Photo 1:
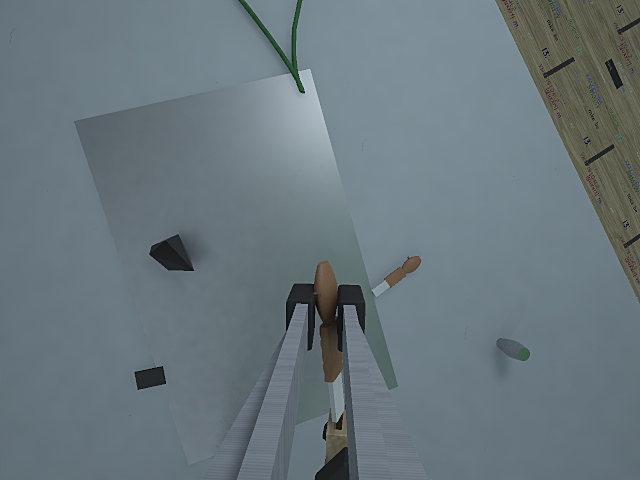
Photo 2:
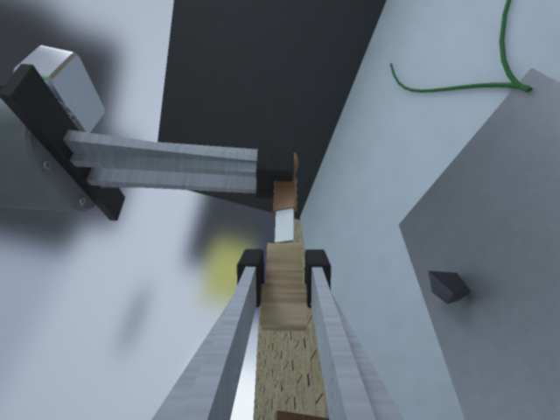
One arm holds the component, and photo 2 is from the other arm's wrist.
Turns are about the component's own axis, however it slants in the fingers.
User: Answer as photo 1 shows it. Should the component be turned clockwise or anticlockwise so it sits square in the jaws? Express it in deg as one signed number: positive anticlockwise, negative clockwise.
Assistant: 23
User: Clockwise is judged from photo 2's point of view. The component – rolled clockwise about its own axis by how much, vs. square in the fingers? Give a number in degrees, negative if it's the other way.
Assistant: -23
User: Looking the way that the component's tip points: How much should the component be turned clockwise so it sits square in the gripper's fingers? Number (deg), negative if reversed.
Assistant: -23
